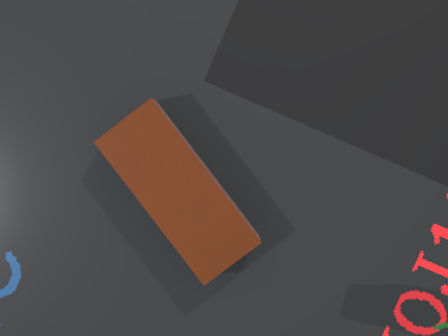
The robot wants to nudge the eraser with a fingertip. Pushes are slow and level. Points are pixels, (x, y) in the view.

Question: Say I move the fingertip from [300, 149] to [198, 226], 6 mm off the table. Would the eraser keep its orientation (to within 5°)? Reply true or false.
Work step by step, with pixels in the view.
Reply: In the view, it goes mostly left.
The center of mass is at [179, 190].
The push's line passes below the center of mass.
Pushing left, below the center of mass, turns it clockwise.
Answer: false
